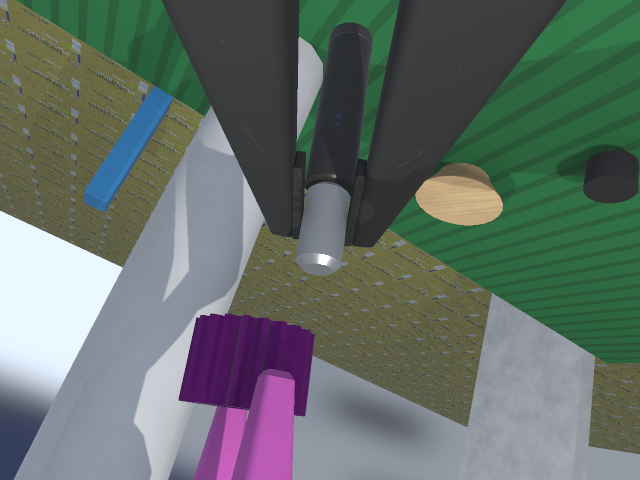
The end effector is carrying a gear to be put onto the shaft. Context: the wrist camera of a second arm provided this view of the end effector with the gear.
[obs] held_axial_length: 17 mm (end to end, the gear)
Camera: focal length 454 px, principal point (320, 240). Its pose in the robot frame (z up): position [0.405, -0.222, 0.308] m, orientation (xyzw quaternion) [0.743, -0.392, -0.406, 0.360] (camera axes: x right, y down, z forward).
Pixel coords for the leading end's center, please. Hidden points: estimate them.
(256, 328)
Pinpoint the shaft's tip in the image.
(317, 269)
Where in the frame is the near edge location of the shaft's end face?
(319, 263)
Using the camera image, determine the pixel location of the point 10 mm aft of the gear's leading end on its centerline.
(248, 373)
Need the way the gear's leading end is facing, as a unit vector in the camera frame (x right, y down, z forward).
[0.11, -0.92, 0.38]
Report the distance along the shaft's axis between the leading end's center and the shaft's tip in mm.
20.3 mm
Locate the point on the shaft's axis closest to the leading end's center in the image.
(306, 344)
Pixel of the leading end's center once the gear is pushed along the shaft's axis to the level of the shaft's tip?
(271, 248)
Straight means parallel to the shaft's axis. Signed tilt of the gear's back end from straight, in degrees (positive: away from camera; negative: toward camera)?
+2.6°
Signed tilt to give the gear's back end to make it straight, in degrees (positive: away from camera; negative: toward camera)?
-2.6°
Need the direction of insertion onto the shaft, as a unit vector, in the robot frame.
[-0.06, 0.18, -0.98]
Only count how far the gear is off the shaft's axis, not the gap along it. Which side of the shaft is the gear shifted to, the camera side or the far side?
The camera side, 9.2 mm.
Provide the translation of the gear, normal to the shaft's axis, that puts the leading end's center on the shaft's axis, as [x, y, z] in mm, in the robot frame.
[-5.5, -14.3, -2.3]
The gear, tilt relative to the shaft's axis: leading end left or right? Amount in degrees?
1.5 degrees left
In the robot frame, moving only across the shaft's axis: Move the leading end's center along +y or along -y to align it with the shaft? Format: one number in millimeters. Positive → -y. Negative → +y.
14.3
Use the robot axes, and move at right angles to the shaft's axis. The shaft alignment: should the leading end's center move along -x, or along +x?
-x
